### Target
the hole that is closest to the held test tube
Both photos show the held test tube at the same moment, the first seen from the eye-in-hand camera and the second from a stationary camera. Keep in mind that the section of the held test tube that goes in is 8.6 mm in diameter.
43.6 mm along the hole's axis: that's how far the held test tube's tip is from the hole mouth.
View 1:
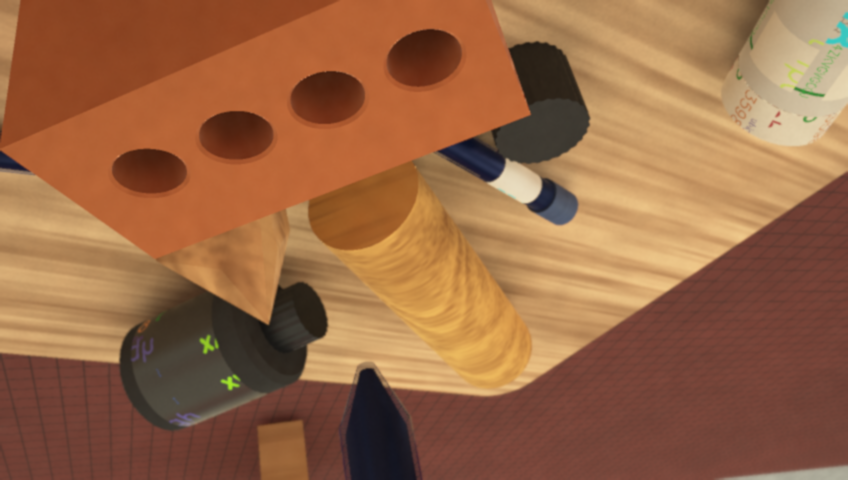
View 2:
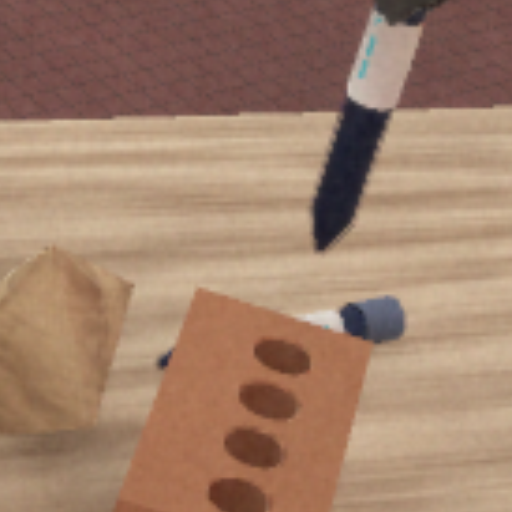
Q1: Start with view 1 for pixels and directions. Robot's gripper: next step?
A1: It's lined up and straight, so slide it straight in.
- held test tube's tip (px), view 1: (366, 365)
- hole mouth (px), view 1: (328, 101)
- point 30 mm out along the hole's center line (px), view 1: (355, 268)
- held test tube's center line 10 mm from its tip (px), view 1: (378, 444)
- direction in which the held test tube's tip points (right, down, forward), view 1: [-0.18, -0.82, 0.54]
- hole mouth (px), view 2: (255, 446)
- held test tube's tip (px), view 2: (319, 251)
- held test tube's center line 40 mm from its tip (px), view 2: (385, 54)
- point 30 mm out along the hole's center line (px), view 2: (298, 316)
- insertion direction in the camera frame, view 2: [-0.18, 0.79, 0.58]
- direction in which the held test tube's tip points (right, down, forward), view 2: [-0.18, 0.79, 0.58]
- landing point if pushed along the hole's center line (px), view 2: (255, 444)
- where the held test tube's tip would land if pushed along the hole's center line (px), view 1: (325, 103)
